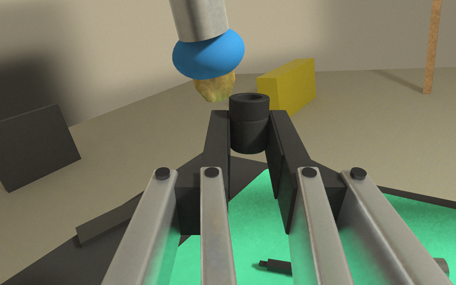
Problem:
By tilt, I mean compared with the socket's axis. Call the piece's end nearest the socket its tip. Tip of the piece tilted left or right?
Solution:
Right
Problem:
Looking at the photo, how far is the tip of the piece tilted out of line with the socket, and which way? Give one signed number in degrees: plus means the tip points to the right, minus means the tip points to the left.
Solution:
10°
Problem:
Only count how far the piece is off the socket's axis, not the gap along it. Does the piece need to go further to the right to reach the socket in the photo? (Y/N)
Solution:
Y
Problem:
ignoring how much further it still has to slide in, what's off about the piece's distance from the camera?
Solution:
it's too close
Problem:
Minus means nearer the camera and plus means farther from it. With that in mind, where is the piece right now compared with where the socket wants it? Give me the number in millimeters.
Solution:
-47 mm
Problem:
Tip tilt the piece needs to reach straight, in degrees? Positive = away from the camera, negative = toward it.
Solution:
-8°
